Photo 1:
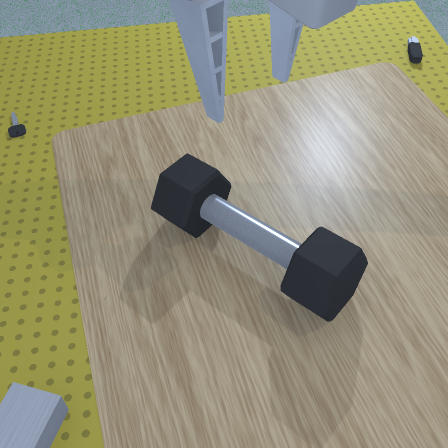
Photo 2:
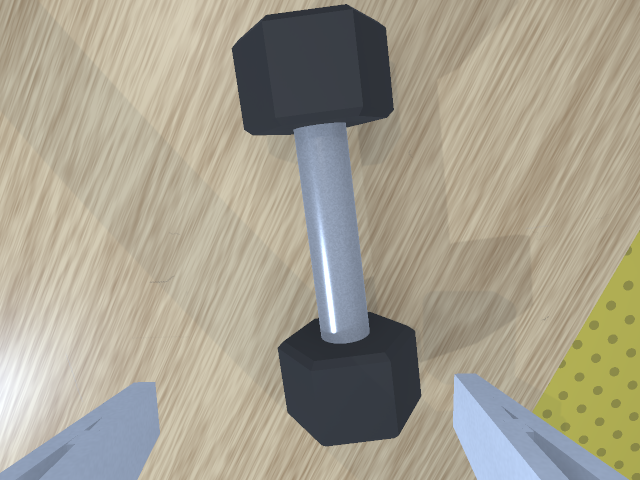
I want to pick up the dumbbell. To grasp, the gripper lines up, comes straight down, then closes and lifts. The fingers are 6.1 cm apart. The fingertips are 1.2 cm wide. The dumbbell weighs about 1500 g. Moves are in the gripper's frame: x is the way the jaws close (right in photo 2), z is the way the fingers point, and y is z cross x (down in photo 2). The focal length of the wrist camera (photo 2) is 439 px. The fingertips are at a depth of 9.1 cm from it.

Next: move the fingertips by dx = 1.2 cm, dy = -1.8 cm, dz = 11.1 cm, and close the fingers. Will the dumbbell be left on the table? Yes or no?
Yes
